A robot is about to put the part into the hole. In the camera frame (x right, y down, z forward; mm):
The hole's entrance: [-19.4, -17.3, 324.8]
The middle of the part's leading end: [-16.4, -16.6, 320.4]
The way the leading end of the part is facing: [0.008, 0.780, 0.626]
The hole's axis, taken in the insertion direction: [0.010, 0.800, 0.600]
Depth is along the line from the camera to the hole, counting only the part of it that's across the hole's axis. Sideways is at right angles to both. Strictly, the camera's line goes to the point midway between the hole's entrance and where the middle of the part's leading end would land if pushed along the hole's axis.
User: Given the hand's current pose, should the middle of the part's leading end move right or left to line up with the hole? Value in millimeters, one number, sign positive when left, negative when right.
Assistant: 2.7

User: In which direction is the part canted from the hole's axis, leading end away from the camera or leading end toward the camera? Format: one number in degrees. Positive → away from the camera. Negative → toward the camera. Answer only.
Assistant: 2

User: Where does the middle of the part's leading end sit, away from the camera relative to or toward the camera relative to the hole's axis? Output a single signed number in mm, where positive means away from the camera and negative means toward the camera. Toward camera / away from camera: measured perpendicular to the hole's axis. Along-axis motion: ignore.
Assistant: -4.2
